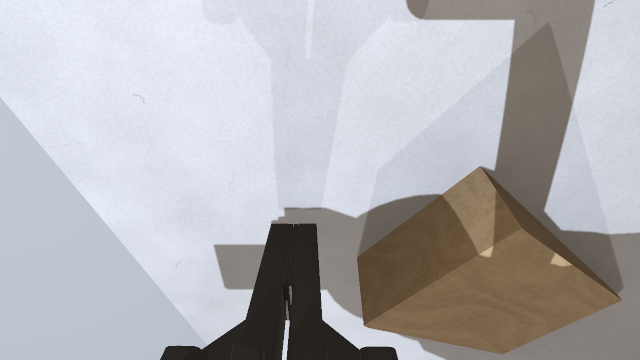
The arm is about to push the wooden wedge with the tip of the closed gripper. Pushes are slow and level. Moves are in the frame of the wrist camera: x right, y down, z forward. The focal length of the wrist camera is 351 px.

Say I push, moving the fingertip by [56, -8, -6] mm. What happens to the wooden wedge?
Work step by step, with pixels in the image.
The push goes from [295, 241] to [473, 219].
In the image, it goes mostly right.
The center of mass is at [481, 282].
The push's line passes above the center of mass.
Pushing right, above the center of mass, turns it clockwise.
Answer: It slides, and turns clockwise by about 20° (seen from above).

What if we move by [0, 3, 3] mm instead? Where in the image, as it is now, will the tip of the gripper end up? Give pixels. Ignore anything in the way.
[295, 249]
